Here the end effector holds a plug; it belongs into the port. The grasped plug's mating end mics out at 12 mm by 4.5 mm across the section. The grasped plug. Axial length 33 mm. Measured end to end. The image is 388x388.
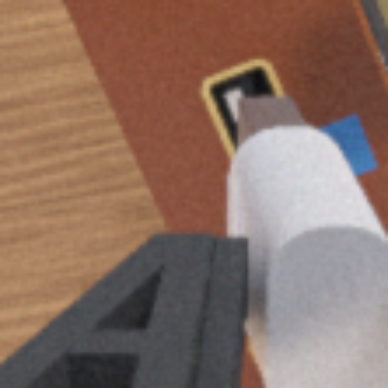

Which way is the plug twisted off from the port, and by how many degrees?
Clockwise, 22.1°
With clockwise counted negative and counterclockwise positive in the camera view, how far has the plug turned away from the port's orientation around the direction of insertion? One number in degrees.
-22.1°
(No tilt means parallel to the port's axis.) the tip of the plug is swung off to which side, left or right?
left
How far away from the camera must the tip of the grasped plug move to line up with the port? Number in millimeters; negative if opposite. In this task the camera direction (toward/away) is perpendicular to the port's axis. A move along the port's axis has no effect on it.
0.4
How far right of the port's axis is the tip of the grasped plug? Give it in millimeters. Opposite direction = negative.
0.0
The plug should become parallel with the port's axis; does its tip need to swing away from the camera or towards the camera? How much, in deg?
towards, 0.5°
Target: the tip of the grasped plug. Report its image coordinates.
(264, 164)
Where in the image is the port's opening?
(262, 139)
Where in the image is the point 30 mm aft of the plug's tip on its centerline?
(326, 312)
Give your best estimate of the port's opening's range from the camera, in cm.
16.0 cm
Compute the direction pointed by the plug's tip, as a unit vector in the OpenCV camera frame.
[-0.16, -0.36, 0.92]
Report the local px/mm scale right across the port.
11.5
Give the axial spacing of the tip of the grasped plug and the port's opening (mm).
7.1 mm
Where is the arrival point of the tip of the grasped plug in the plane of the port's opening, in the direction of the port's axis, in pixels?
(262, 135)
